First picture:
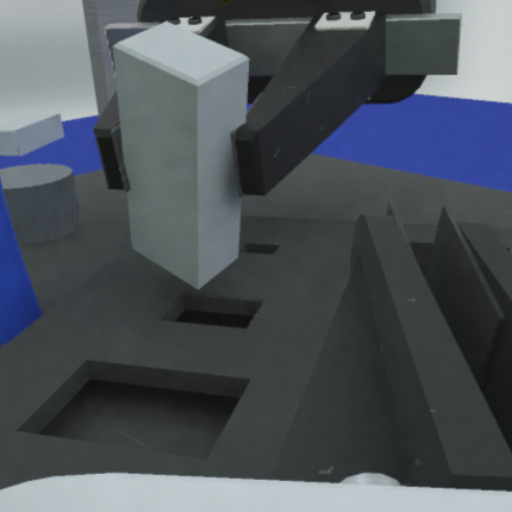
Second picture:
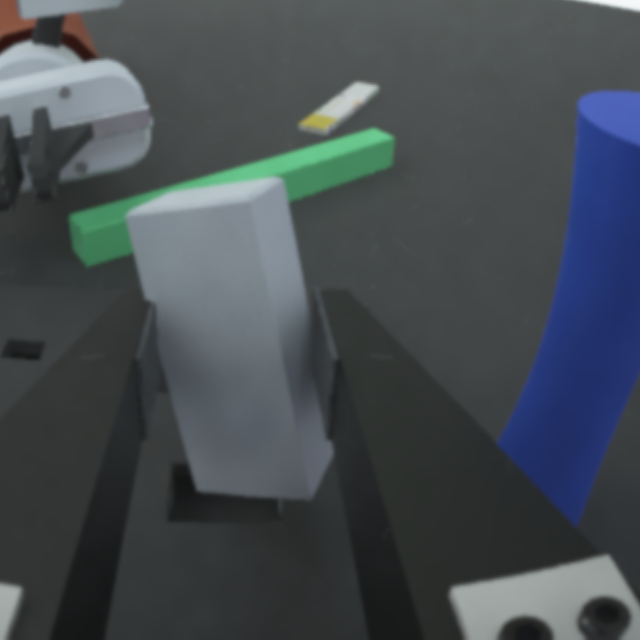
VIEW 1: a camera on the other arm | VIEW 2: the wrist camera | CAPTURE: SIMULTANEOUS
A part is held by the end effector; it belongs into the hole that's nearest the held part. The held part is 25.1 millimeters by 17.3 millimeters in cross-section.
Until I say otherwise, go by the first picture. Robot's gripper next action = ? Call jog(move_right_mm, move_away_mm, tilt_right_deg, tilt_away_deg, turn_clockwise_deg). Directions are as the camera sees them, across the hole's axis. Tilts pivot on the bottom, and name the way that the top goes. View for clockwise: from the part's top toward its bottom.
jog(6.3, -8.7, -4, 22, -21)

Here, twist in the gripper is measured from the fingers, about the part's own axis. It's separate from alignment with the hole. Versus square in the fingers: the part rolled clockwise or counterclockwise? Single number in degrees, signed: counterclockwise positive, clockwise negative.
-23

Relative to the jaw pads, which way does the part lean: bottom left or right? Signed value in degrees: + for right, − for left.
-12
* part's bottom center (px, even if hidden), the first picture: (185, 254)
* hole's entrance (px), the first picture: (212, 309)
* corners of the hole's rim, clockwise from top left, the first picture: (182, 292), (263, 299), (245, 327), (159, 319)
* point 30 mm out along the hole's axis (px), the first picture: (204, 208)
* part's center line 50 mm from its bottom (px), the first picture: (182, 98)
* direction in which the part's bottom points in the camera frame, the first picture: [-0.07, 0.70, 0.71]
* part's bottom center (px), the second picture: (267, 474)
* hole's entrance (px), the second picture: (225, 491)
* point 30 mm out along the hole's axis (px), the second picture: (223, 406)
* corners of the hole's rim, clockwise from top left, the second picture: (173, 462), (278, 462), (281, 521), (168, 520)
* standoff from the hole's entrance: 14 mm
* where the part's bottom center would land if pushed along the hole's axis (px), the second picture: (265, 510)
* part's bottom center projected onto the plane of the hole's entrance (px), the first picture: (189, 298)

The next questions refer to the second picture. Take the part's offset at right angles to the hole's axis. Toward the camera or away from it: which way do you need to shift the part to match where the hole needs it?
Away

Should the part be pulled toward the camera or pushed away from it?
pushed
